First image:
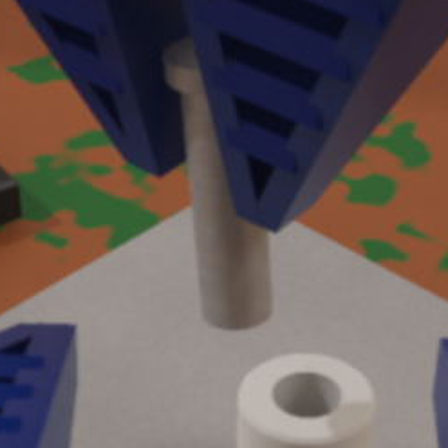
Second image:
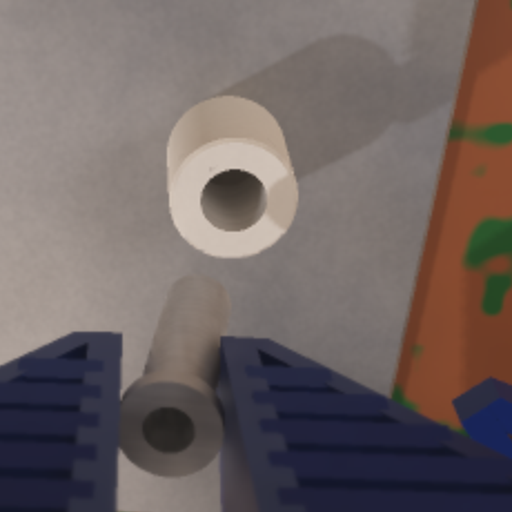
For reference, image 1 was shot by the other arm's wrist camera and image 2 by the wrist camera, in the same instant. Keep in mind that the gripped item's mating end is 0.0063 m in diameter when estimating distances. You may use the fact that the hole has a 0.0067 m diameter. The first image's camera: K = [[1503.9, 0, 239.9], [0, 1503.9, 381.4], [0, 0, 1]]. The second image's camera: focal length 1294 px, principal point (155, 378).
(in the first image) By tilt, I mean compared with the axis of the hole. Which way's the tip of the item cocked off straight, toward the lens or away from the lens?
Toward
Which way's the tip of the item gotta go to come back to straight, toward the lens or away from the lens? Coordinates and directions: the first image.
Away
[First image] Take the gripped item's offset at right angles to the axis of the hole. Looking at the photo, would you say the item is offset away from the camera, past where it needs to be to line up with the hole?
No
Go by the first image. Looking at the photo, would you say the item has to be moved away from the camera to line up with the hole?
Yes
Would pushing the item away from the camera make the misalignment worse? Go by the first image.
No
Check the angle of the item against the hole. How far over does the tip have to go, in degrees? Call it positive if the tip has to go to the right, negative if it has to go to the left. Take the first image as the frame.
-5°
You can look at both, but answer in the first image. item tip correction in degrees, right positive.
-5
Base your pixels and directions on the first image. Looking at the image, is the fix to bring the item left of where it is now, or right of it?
The fix is to bring it right.
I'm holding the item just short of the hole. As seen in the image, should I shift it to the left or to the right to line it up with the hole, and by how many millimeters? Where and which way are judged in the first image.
To the right, 6.6 mm
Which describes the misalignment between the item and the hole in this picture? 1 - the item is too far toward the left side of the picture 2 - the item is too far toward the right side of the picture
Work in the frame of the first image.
1
